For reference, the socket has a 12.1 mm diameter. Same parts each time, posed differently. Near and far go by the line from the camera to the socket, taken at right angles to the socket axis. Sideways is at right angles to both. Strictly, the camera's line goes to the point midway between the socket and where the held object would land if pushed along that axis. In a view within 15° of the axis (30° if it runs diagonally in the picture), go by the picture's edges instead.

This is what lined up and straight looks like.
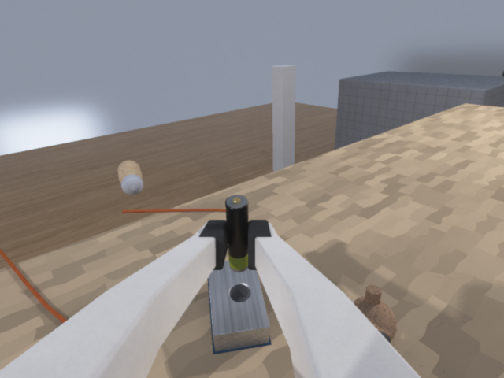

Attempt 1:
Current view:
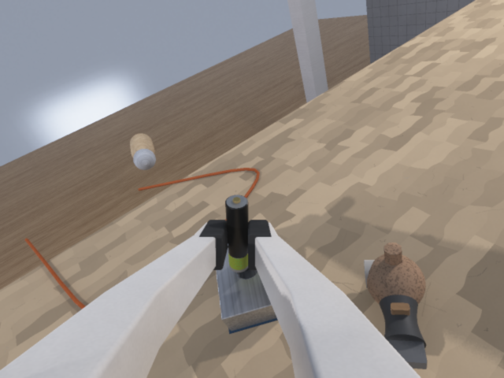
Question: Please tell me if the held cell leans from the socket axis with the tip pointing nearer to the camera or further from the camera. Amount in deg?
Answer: 4° nearer
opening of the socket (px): (247, 267)
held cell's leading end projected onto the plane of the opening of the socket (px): (240, 267)
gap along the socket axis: 2.9 mm

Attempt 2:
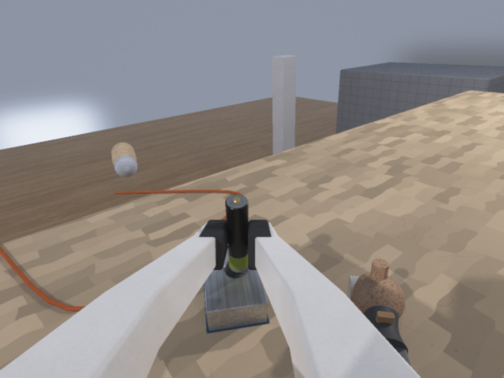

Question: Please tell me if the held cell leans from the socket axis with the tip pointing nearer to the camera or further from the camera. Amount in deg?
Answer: 1° nearer
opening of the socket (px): (235, 268)
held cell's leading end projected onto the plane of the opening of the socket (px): (239, 267)
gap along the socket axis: 2.2 mm

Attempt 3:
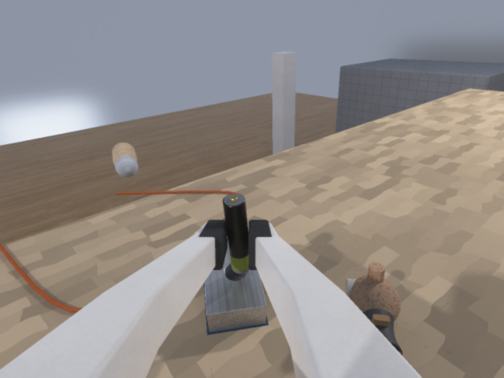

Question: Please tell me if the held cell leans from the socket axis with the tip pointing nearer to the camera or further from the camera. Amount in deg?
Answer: 5° nearer
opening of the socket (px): (235, 271)
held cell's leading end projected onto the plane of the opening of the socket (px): (241, 274)
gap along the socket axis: 6.8 mm

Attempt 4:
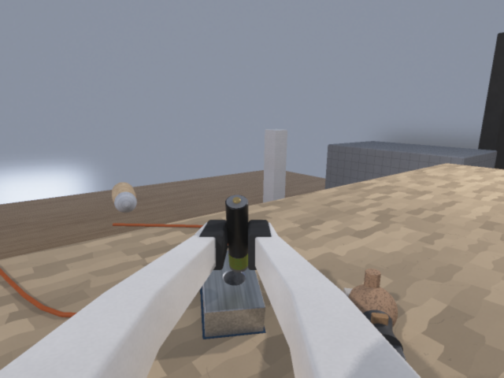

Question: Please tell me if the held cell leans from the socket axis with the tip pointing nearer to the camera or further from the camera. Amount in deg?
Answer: 12° further
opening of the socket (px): (234, 277)
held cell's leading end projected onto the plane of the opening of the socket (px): (238, 280)
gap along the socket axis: 10.4 mm

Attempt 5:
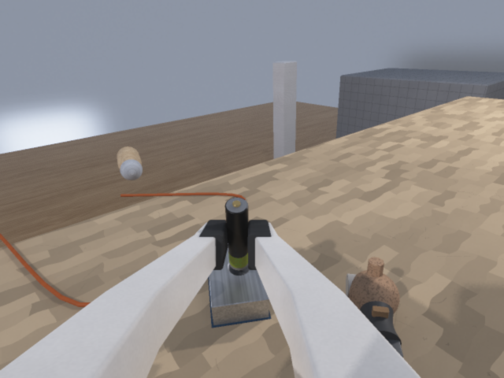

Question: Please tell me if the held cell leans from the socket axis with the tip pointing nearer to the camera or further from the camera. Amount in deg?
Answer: 5° further
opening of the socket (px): (239, 266)
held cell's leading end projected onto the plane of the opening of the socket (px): (239, 272)
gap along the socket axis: 8.8 mm

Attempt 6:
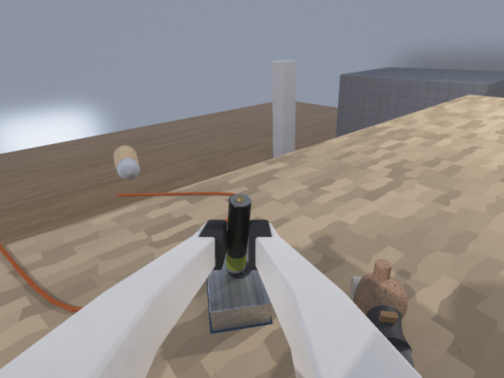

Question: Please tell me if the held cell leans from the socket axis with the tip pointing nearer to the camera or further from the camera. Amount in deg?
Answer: 2° nearer
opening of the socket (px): (239, 268)
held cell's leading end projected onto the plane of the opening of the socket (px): (235, 270)
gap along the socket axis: 3.4 mm

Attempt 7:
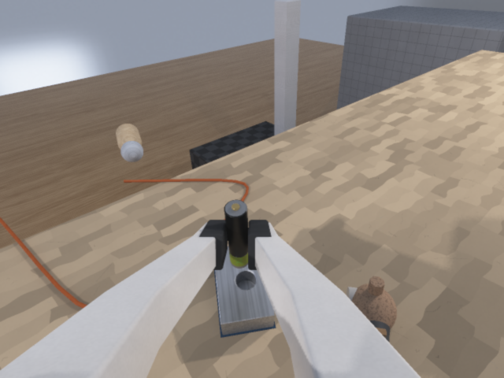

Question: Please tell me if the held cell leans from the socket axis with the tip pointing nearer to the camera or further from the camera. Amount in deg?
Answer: 1° nearer
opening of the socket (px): (245, 279)
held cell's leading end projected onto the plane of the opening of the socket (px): (240, 279)
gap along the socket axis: 22.3 mm
